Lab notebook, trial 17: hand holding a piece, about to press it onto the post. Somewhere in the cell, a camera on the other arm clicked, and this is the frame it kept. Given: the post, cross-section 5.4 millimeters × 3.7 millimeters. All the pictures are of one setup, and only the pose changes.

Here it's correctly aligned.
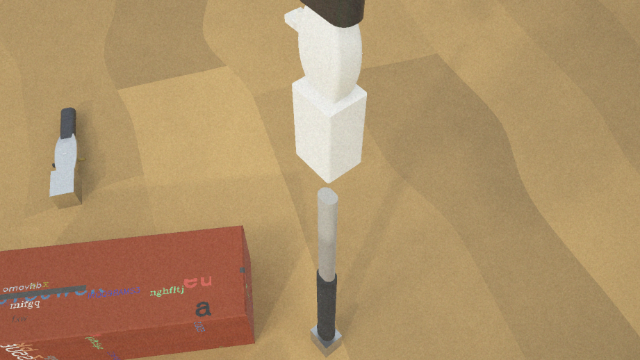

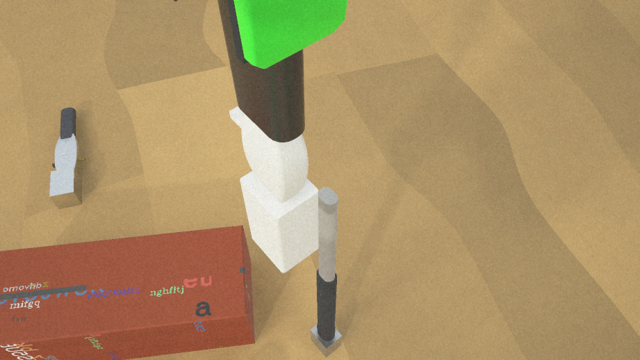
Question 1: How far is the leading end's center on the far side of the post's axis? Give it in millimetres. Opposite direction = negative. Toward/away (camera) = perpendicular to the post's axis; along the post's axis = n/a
-16
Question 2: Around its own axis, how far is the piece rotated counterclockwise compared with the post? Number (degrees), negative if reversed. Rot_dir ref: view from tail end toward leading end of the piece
0
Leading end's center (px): [285, 242]

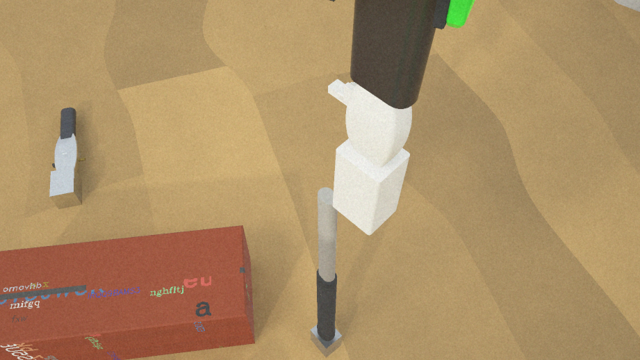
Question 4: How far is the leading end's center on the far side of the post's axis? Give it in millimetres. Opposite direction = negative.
-6
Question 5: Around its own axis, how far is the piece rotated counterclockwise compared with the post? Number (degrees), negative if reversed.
7
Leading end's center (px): [364, 208]

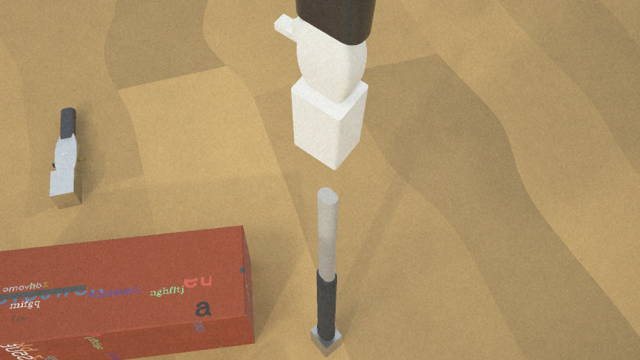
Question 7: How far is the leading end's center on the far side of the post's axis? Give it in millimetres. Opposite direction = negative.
3
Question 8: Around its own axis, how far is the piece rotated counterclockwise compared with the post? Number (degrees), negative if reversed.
14
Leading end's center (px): [327, 142]

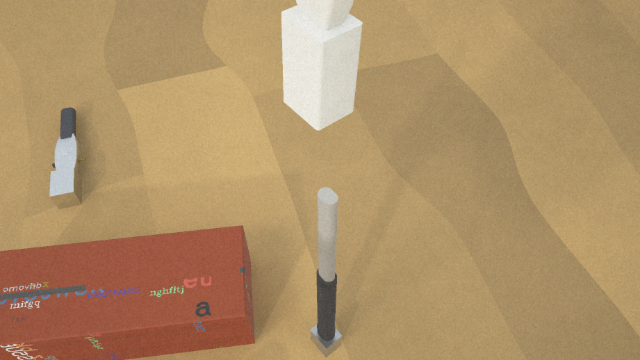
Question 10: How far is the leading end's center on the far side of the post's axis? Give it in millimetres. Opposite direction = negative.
3
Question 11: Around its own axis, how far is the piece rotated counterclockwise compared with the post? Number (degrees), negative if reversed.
0
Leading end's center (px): [318, 106]

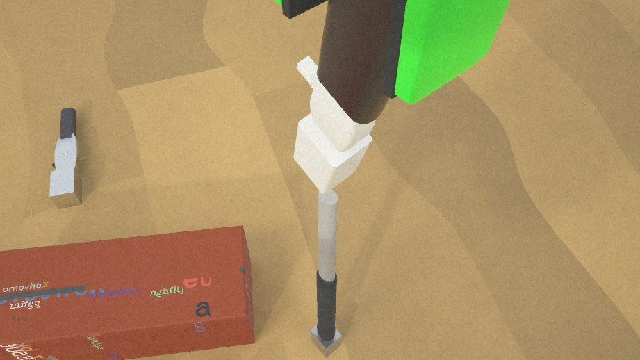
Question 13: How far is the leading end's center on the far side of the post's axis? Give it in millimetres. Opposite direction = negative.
1
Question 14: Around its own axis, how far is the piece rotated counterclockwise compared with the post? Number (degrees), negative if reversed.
0
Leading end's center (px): [324, 163]

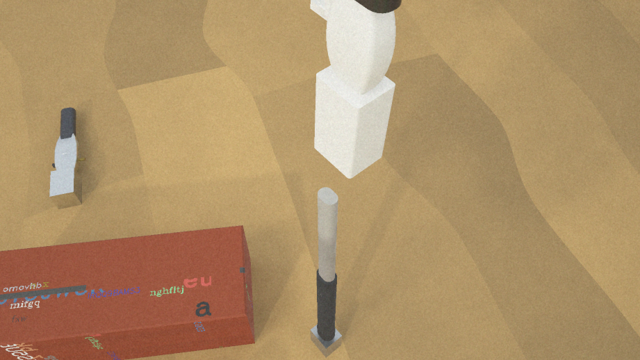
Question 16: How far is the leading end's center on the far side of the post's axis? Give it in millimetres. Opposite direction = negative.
-2
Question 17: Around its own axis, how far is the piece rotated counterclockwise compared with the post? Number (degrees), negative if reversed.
1
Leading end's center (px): [347, 152]

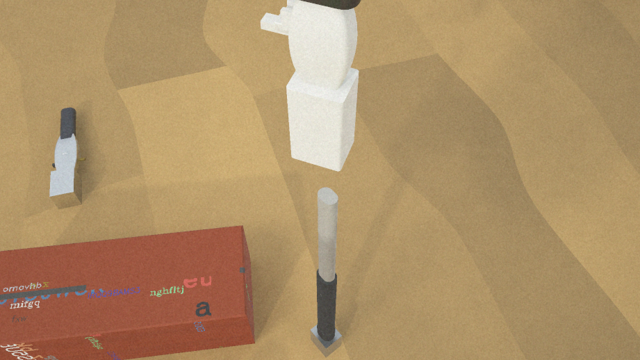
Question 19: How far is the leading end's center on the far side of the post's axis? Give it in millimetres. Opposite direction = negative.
1
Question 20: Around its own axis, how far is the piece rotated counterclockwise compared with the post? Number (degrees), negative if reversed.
30
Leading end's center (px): [322, 149]
